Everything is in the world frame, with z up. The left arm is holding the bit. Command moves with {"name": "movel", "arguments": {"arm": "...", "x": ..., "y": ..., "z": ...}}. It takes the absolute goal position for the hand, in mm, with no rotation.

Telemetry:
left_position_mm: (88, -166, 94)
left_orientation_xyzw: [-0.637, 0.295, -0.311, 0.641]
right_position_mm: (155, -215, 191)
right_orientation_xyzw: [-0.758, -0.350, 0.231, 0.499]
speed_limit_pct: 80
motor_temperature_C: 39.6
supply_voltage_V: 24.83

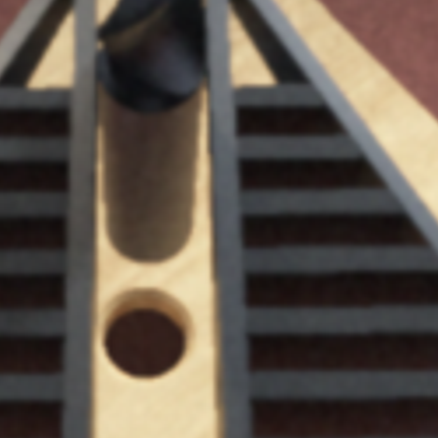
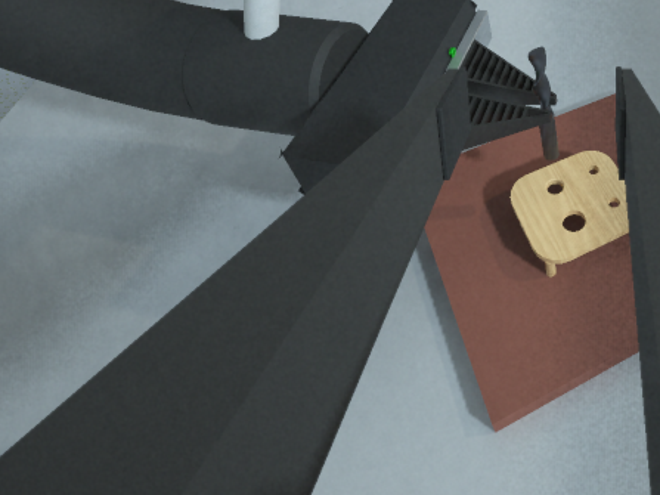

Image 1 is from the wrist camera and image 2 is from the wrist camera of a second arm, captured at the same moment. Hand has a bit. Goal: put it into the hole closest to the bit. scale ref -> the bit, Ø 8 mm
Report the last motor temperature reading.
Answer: 39.6 C

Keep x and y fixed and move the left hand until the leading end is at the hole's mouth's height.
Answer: {"name": "movel", "arguments": {"arm": "left", "x": 88, "y": -166, "z": 67}}

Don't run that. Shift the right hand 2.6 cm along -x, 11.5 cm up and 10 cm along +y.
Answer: {"name": "movel", "arguments": {"arm": "right", "x": 129, "y": -115, "z": 306}}
